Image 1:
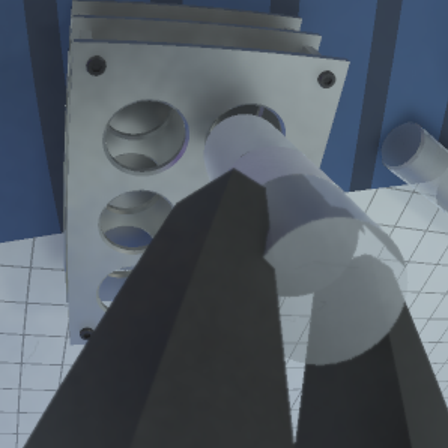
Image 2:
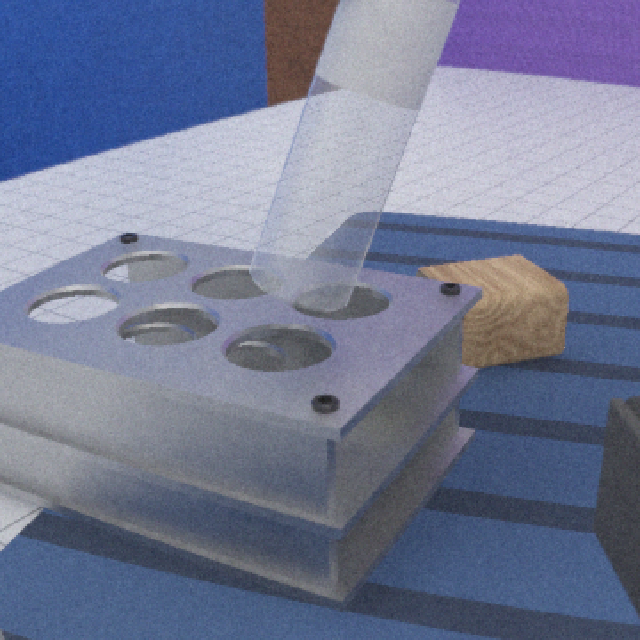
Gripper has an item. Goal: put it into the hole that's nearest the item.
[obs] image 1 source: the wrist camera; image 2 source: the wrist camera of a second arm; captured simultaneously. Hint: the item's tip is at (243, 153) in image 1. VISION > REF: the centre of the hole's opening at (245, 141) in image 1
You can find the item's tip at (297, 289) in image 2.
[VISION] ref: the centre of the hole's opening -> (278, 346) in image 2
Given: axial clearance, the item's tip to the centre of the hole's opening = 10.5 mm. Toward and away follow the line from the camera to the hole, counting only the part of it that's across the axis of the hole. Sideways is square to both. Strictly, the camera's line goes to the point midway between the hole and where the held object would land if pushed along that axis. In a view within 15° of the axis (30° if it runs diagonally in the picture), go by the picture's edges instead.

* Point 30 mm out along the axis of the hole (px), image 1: (282, 206)
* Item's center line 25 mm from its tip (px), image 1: (259, 179)
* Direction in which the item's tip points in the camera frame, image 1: [-0.17, -0.37, 0.91]
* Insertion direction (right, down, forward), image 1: [-0.29, -0.63, 0.72]
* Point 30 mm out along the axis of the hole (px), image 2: (272, 193)
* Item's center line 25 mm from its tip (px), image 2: (341, 166)
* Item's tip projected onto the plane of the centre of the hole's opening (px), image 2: (299, 340)
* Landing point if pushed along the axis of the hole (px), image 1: (232, 133)

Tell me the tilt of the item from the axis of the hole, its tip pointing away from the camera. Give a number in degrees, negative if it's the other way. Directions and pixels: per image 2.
0

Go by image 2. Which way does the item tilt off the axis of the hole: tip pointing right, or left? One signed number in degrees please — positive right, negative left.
-20

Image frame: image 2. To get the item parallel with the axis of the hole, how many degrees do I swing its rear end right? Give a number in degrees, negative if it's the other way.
-20

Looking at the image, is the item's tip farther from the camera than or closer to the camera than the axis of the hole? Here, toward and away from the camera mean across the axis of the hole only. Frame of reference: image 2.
Farther

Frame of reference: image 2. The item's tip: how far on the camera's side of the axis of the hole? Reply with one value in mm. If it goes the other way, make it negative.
-2.3
